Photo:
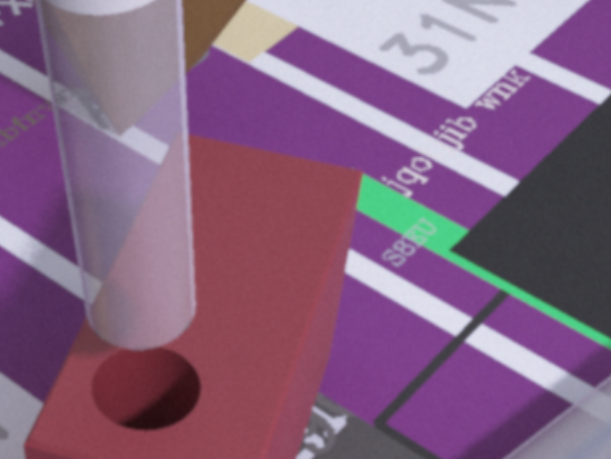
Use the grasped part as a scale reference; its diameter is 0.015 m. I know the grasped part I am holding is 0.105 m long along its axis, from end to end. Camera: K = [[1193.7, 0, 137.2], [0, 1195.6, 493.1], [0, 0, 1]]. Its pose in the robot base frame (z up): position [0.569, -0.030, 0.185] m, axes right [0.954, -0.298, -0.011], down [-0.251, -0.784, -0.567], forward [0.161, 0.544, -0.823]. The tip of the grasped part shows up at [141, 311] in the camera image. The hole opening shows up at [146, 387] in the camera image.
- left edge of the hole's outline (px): [91, 387]
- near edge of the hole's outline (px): [146, 430]
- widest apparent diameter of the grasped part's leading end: 97 px
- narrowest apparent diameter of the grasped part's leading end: 74 px
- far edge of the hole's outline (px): [145, 345]
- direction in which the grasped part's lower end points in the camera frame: [0.07, 0.53, 0.84]
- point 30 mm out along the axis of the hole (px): [145, 235]
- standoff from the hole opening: 15.0 mm
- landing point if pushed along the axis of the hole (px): [142, 381]
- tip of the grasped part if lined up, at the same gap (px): [145, 317]

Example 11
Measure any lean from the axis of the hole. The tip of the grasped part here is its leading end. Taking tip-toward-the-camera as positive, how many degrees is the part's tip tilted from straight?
-2 degrees

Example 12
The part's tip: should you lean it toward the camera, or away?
toward

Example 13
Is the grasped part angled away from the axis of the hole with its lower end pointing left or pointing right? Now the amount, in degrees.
right, 4°

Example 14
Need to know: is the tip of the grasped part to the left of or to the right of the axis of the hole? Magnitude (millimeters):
left, 0.6 mm

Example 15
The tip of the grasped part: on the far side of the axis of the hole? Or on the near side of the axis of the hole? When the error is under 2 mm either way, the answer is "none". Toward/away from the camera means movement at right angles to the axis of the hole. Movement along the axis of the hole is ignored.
none

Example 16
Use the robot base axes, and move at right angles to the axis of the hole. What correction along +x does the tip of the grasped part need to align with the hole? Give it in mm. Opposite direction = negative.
0.2

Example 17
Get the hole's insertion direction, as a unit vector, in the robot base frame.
[0.00, 0.00, -1.00]

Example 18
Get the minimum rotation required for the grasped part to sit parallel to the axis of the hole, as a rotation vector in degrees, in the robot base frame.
[-1, 4, 0]

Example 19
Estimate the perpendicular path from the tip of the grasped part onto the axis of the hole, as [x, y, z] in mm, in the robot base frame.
[0.2, -1.2, 0.0]
